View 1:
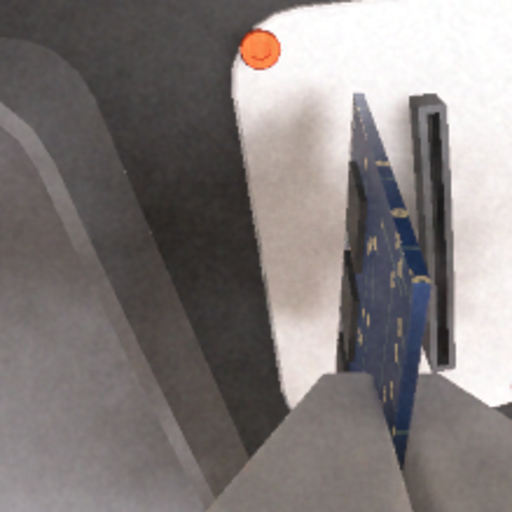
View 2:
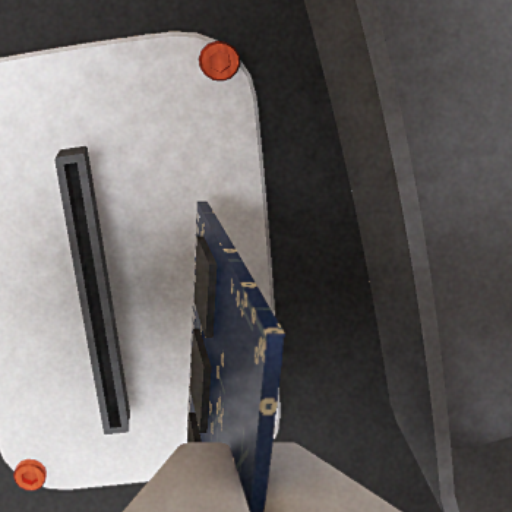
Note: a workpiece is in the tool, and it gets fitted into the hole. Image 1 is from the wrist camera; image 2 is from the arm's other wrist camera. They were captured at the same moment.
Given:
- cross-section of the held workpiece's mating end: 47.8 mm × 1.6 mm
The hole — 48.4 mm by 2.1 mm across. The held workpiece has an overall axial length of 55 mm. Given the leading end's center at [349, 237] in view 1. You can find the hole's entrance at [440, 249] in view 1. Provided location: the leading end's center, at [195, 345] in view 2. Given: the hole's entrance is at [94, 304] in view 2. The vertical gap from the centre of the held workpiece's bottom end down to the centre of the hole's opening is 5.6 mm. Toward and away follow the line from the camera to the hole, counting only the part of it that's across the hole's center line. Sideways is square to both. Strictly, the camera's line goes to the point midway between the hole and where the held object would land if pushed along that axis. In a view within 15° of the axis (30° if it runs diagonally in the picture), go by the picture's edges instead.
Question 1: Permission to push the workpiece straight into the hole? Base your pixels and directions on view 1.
No. Swing the workpiece's rear end 4° right, pivoting on its leading end. Turn it 9° counterclockwise, as seen from its rear end. Move the workpiece 13.0 mm right and 11.6 mm to the far side. Then push it straight in.

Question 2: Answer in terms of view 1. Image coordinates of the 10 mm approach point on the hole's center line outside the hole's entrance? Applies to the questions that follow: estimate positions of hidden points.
[454, 276]

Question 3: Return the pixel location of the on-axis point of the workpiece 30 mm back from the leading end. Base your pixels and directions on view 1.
[368, 347]

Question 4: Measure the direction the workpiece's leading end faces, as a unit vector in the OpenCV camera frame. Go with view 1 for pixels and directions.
[0.01, -0.58, 0.81]

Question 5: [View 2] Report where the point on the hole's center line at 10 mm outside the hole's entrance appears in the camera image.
[90, 328]

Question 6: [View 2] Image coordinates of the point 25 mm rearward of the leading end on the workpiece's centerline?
[215, 417]

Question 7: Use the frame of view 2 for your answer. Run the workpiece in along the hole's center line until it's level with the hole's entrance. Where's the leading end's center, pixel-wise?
[193, 331]

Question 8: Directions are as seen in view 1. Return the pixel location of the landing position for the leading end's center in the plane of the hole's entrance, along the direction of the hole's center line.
[344, 223]
